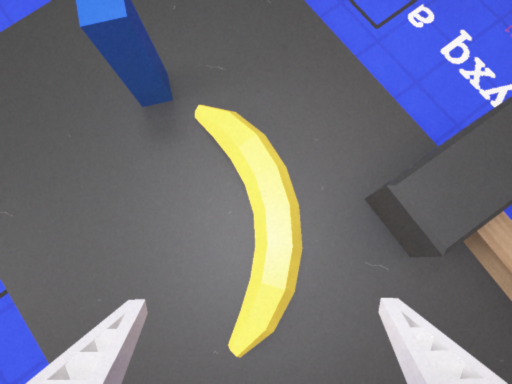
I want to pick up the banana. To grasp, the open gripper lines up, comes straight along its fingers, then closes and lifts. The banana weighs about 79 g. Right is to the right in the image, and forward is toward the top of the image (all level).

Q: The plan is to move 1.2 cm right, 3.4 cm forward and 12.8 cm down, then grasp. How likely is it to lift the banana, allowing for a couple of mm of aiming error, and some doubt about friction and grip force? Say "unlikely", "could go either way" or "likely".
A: could go either way

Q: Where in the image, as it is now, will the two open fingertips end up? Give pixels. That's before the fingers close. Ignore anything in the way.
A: [233, 226] and [327, 226]

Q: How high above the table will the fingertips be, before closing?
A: 1.5 cm
